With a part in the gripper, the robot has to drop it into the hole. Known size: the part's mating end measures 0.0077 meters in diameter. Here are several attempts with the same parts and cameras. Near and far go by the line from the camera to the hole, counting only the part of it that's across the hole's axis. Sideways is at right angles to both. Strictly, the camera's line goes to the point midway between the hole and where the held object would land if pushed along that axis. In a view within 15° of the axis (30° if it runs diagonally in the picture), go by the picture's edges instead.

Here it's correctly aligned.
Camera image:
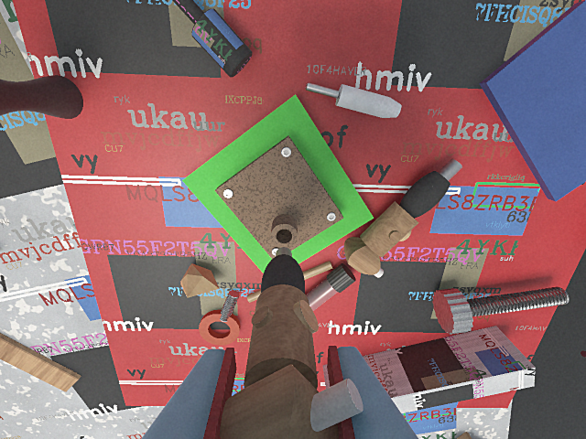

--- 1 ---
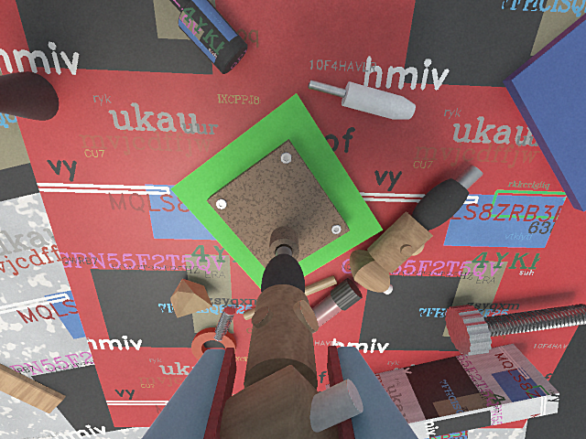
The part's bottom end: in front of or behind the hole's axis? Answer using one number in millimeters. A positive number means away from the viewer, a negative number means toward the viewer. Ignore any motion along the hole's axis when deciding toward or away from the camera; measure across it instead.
-0.4
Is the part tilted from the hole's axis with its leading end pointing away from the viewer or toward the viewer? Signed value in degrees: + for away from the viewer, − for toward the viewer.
0
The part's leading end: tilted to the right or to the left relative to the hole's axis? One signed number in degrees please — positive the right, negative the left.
0
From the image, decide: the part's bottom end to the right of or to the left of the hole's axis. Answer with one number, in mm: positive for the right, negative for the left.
0.0
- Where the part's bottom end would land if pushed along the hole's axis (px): (283, 251)

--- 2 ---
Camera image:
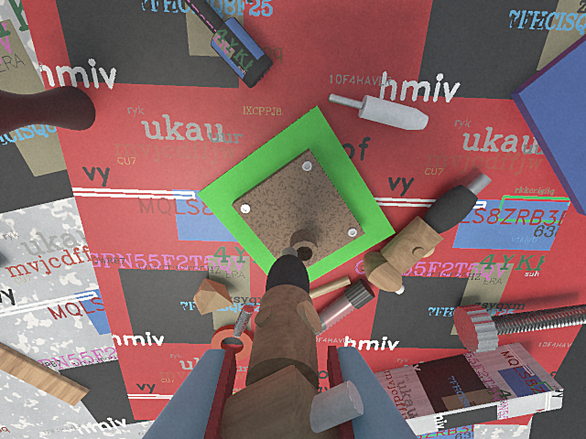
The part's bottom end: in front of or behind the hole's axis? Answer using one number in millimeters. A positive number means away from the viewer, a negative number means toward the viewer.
-5.7
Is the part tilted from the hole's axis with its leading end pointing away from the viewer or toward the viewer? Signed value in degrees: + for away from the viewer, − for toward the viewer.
0
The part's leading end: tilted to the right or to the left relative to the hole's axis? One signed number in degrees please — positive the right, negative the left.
1
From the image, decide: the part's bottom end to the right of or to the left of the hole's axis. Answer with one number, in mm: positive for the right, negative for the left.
-7.3
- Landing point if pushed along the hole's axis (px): (289, 244)

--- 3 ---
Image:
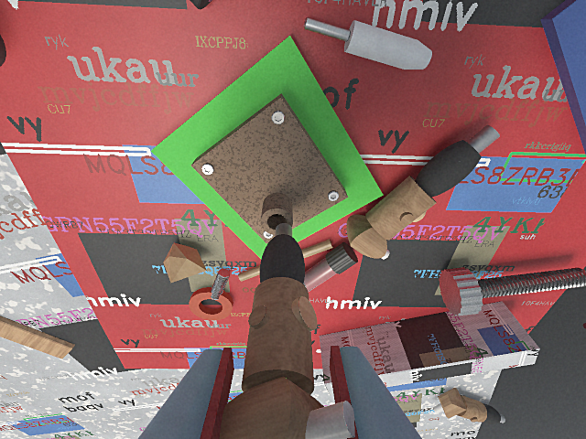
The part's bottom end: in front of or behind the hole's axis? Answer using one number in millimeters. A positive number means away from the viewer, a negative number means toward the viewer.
2.7
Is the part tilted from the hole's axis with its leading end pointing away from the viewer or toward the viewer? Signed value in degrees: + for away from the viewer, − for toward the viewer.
-1
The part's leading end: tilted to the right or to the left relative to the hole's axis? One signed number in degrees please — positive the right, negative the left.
1
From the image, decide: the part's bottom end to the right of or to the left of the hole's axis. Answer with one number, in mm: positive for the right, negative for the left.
3.4
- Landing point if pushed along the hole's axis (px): (284, 227)

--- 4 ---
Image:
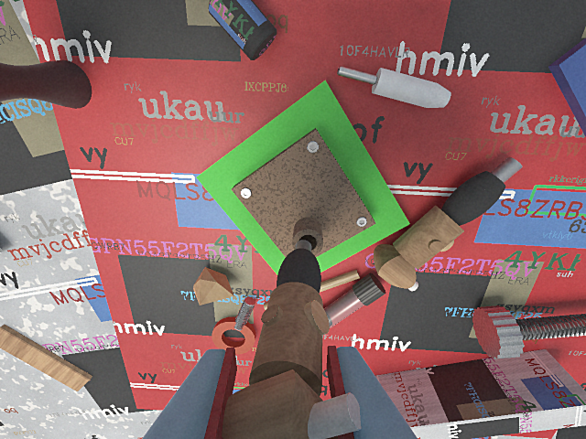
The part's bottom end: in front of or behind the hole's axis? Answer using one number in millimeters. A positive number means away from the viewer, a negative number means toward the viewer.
0.9
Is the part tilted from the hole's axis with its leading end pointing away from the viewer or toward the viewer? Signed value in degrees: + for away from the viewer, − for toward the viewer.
-3
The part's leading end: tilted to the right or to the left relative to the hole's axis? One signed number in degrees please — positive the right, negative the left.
3
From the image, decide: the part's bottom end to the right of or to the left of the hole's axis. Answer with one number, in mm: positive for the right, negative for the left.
-2.0
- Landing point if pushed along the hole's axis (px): (303, 244)

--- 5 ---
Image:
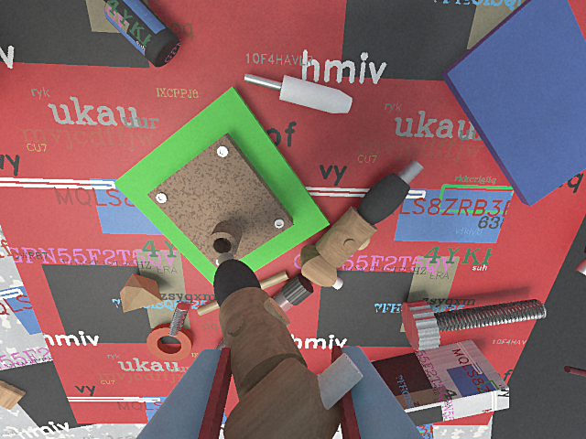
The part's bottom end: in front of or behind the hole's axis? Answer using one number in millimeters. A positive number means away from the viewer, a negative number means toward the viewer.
1.5
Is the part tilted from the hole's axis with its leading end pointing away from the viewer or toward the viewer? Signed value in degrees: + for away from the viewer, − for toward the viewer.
10
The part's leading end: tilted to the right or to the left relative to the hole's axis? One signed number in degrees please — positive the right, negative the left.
-20
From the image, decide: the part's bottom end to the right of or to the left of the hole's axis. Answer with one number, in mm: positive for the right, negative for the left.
3.9
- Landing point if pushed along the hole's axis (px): (228, 251)

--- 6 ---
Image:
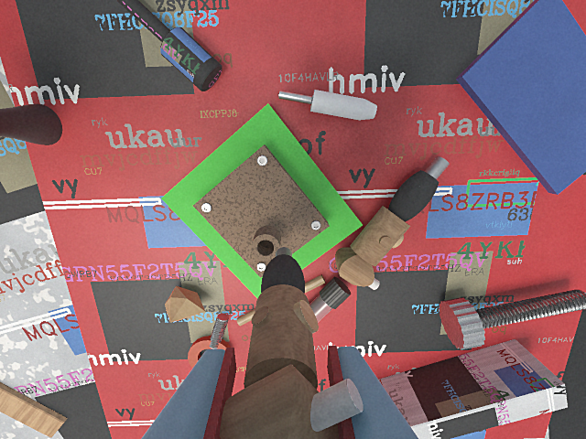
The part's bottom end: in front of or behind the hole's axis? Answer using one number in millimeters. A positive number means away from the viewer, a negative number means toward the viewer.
-2.2
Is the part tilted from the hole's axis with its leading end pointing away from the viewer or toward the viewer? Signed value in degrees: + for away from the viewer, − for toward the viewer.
-6
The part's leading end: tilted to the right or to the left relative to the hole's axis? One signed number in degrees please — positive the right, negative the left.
-2
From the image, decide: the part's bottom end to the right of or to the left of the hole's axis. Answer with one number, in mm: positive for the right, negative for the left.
9.3
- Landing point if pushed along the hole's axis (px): (284, 246)

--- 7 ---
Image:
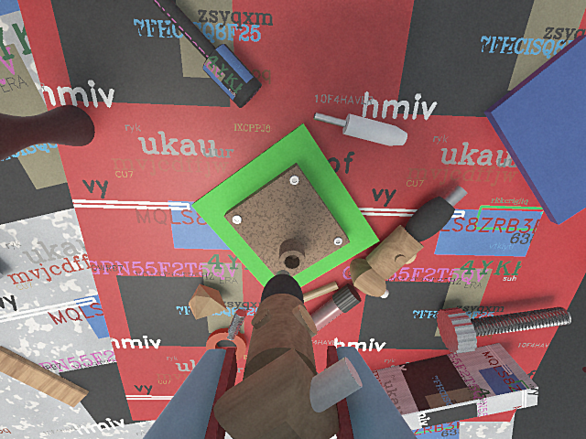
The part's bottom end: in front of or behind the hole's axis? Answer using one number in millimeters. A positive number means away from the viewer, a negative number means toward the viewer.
-2.2
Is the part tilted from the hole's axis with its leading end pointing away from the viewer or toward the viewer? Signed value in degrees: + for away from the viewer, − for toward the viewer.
12
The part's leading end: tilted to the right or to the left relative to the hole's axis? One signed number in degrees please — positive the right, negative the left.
0
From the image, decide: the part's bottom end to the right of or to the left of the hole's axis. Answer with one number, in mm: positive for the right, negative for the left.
-4.9
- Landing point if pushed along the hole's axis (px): (283, 258)
